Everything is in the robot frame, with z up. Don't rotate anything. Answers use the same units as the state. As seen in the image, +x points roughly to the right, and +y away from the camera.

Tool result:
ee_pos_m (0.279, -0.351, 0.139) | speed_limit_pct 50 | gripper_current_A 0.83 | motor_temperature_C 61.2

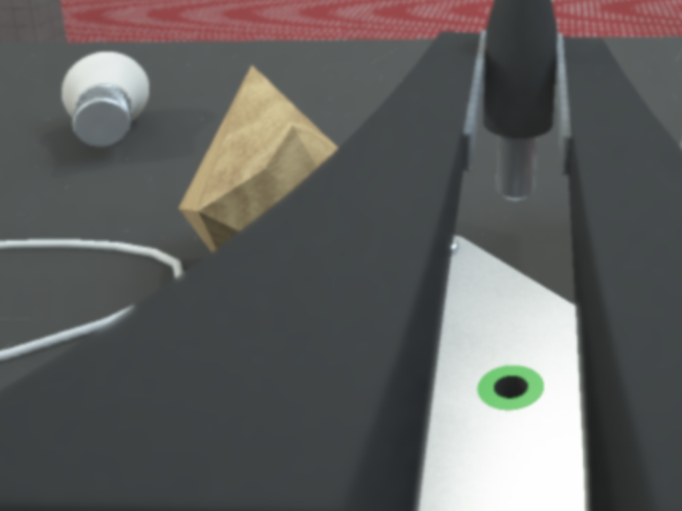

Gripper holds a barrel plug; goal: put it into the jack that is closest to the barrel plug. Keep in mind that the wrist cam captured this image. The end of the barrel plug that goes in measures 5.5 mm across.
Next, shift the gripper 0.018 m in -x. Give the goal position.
(0.261, -0.351, 0.139)
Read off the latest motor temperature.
61.2 C
